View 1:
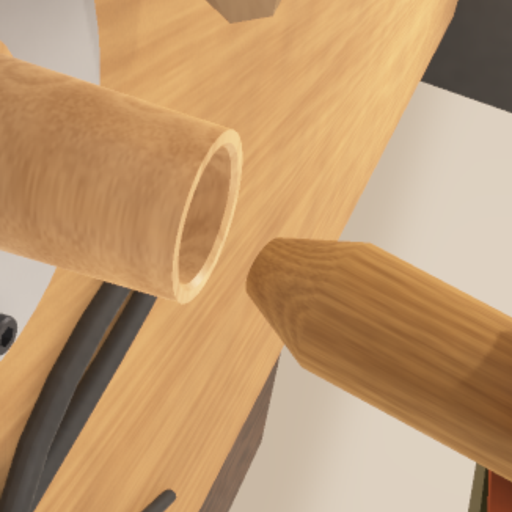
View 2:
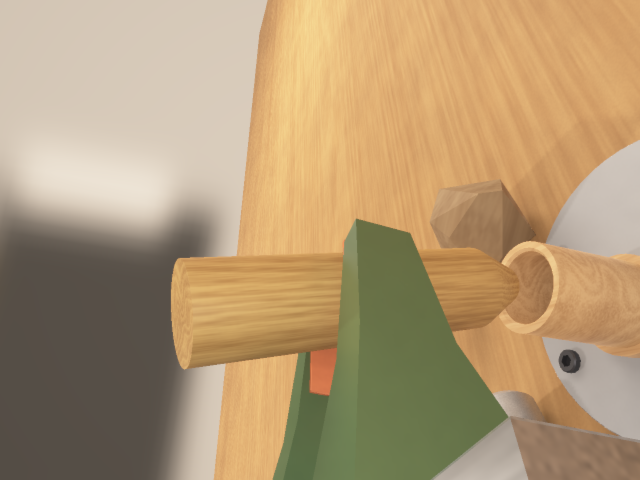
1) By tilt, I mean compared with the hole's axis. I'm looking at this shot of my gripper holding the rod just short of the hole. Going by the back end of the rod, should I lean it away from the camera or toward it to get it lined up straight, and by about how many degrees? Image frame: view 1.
Away from the camera, 12°
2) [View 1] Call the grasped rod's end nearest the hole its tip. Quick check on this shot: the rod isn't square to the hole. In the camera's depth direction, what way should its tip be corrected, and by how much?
Toward the camera, 12°
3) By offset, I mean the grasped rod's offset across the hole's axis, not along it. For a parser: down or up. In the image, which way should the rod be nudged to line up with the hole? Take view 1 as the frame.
up
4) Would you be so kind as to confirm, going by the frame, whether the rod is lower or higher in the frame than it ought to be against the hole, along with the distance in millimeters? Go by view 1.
Lower, 4 mm
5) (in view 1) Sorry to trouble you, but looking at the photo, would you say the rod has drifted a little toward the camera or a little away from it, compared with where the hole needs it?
toward
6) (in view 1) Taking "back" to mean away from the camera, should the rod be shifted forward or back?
back
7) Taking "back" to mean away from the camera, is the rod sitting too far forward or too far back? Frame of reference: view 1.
too far forward
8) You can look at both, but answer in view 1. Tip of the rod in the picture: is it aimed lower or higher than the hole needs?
higher
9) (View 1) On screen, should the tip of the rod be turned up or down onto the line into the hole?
down
